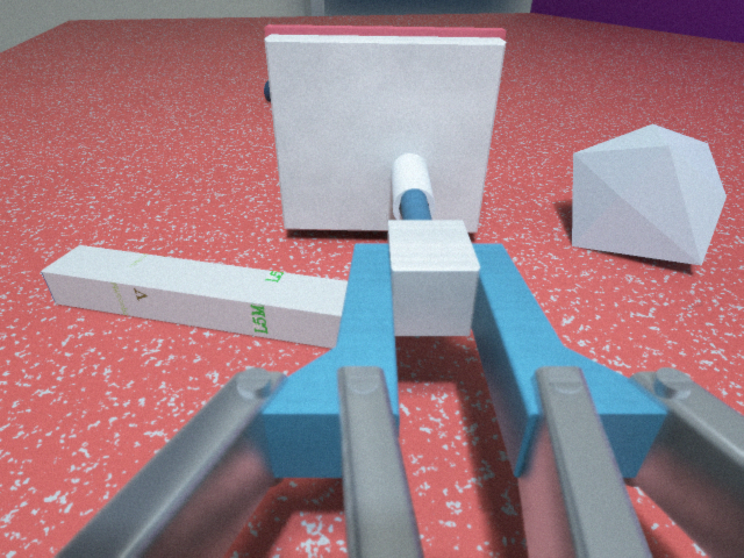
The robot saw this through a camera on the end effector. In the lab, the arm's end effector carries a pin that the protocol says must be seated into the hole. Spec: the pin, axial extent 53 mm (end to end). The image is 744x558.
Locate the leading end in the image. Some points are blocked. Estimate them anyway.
[413, 201]

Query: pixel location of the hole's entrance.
[414, 208]

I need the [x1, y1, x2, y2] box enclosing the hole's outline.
[399, 194, 429, 221]

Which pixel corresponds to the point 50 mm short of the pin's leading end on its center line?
[431, 296]

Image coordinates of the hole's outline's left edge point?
[399, 210]

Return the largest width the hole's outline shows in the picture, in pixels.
30 px

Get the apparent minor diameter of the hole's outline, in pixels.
27 px

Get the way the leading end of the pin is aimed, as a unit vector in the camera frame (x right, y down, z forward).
[0.00, -0.54, 0.84]

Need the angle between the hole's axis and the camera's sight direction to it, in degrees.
25.4°

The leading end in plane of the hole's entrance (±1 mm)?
Yes

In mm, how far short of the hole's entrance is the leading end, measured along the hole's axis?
0.3 mm

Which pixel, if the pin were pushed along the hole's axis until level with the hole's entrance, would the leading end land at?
[413, 200]

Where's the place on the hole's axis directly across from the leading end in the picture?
[414, 208]

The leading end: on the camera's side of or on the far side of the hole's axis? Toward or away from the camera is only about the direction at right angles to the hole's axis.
Camera's side

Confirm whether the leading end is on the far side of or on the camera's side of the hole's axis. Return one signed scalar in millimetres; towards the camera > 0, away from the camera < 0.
2.4

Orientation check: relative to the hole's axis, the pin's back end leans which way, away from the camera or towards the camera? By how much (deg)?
Towards, 0.7°
